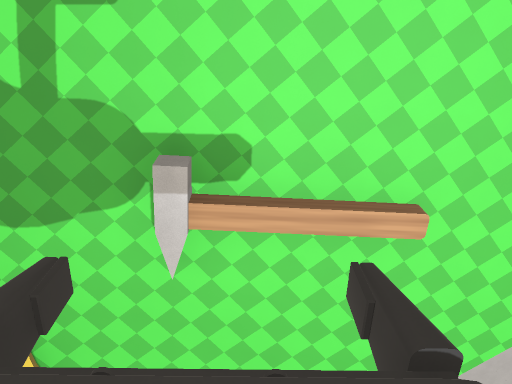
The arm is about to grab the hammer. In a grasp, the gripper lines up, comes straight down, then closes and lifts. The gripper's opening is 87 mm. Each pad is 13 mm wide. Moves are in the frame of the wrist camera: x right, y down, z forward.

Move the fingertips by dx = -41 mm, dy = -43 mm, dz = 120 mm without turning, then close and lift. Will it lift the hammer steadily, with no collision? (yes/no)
yes

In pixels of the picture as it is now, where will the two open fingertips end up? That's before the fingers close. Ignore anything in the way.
(92, 164) and (236, 167)

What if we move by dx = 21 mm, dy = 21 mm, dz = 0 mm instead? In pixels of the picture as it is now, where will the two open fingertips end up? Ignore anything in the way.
(139, 342) and (414, 345)

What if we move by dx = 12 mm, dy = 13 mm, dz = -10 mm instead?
(98, 325) and (396, 329)

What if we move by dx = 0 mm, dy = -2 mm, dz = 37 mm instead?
(112, 251) and (327, 255)

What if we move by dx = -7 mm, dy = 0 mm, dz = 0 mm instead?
(48, 274) and (325, 279)

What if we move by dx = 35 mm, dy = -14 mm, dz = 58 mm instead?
(206, 218) and (397, 222)
